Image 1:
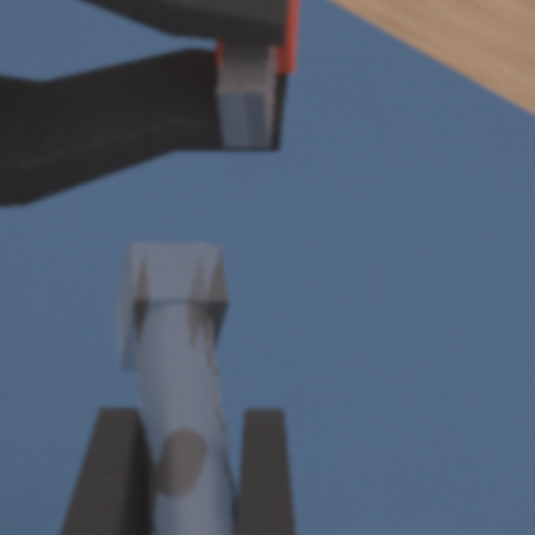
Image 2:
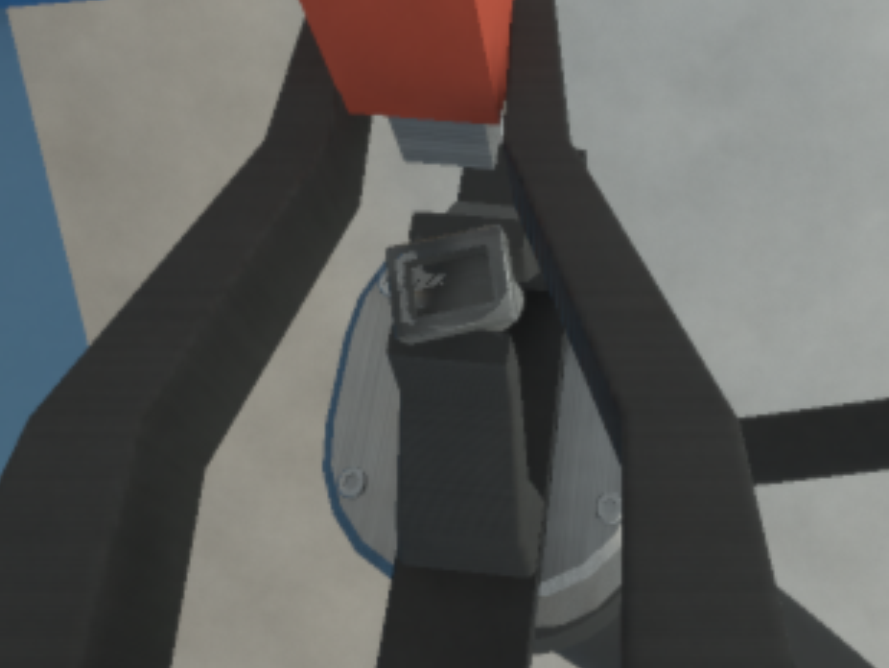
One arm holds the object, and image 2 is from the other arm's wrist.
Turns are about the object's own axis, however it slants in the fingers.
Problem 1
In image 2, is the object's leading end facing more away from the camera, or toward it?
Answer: toward

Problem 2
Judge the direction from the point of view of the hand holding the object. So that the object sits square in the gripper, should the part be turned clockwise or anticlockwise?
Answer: anticlockwise
